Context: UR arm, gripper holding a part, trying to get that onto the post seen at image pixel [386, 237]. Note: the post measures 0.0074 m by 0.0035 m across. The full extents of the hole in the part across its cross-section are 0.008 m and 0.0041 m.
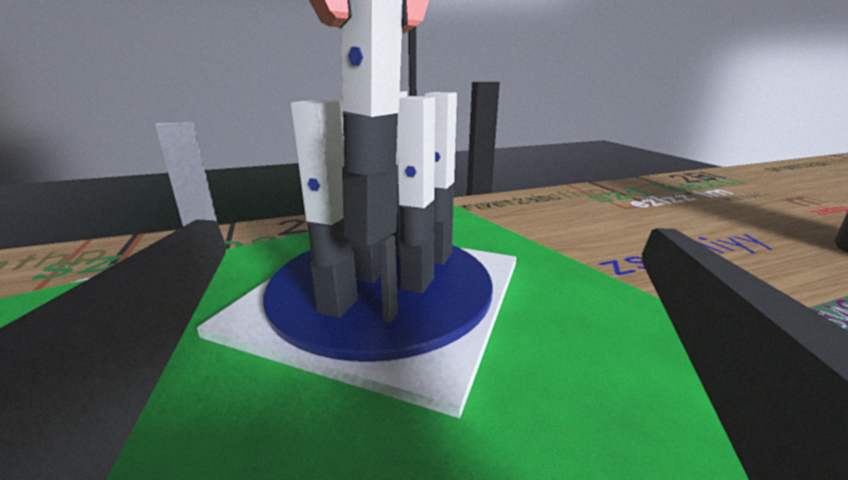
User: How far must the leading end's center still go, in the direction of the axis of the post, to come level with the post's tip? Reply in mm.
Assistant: 5.3 mm

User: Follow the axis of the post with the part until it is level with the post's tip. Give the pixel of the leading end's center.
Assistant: (371, 247)

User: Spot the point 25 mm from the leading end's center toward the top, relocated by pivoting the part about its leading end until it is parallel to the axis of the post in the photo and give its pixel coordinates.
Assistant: (366, 164)

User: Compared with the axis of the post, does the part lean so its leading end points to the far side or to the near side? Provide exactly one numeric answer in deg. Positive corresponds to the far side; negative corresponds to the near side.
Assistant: 3

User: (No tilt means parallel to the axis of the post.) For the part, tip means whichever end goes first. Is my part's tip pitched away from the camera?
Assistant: Yes.

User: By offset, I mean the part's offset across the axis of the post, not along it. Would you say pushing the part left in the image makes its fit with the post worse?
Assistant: Yes

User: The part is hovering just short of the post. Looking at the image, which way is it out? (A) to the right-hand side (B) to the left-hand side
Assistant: B

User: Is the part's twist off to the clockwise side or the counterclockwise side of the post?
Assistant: clockwise

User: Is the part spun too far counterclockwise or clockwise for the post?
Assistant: Clockwise

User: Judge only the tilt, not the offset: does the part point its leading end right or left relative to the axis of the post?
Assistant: Left

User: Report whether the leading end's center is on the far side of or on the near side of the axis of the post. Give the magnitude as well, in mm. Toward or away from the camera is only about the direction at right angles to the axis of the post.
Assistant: Near side, 7.9 mm

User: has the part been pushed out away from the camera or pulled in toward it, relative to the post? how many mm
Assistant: pulled in toward the camera, 7.9 mm
